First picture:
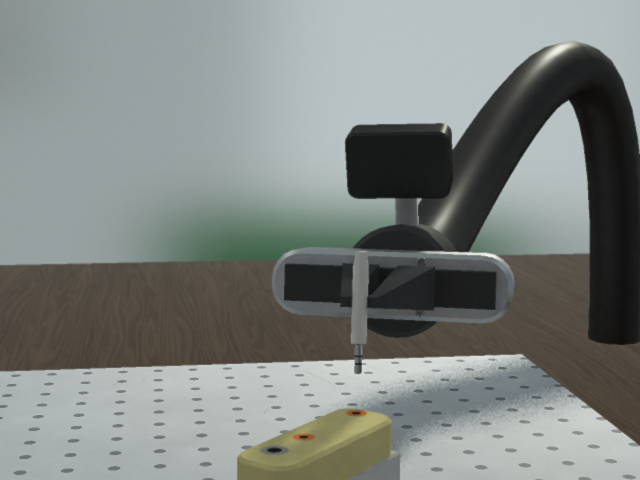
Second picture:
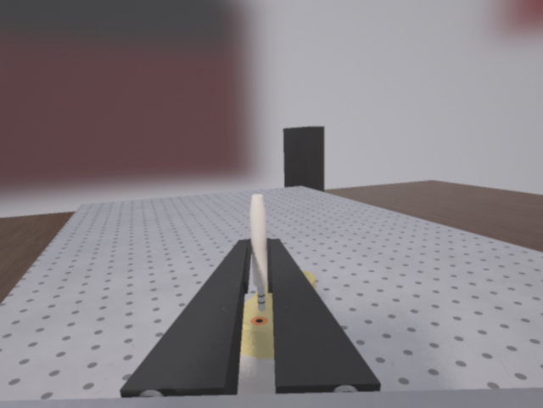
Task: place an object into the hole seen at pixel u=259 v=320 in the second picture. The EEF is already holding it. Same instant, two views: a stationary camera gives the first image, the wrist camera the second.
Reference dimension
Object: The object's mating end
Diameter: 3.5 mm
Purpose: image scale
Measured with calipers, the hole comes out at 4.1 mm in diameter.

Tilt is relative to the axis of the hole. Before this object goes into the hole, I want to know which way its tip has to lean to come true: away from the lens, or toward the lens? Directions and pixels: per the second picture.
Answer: Toward the lens
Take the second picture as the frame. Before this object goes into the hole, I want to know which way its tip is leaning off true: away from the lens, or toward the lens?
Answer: Away from the lens
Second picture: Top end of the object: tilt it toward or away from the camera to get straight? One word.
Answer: away
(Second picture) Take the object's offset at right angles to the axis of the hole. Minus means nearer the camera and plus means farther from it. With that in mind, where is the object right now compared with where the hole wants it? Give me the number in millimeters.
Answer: -15.1 mm
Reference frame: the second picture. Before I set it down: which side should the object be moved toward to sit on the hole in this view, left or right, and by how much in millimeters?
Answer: Left, 1.4 millimeters
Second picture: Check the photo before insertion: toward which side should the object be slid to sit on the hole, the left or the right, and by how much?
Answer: The left, 1.4 mm
